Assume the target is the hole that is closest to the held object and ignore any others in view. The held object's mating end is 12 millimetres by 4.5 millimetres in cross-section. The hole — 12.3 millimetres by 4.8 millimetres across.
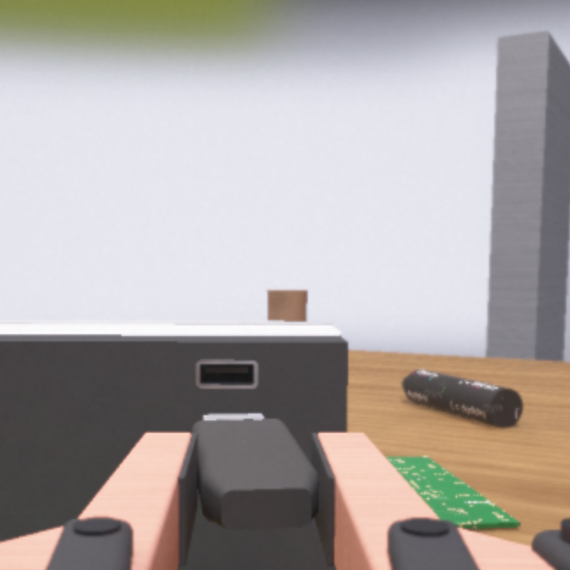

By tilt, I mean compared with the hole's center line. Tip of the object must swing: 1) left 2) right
2
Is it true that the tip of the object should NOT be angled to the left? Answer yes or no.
yes
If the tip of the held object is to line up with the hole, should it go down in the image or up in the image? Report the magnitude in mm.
7.3 mm up
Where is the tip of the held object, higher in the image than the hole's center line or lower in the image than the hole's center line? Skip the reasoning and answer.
Lower
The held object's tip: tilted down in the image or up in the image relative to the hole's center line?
Up
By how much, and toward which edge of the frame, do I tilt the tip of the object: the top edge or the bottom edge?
2° toward the bottom edge
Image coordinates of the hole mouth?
[226, 374]
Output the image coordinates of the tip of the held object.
[232, 424]
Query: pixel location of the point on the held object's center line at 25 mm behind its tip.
[246, 459]
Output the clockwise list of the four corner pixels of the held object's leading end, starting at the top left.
[202, 414], [262, 413], [262, 434], [203, 436]
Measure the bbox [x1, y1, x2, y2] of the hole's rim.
[199, 363, 254, 384]
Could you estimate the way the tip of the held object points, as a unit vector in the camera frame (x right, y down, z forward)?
[-0.10, -0.16, 0.98]
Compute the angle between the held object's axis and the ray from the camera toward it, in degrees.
15
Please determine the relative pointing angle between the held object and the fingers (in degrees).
7
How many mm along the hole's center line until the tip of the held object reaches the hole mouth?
Can't tell exactly from nearly end-on: roughly 9 to 29 mm. A look from the side would help.
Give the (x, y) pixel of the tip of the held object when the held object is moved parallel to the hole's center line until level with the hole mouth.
[234, 406]
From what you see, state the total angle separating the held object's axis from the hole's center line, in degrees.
7
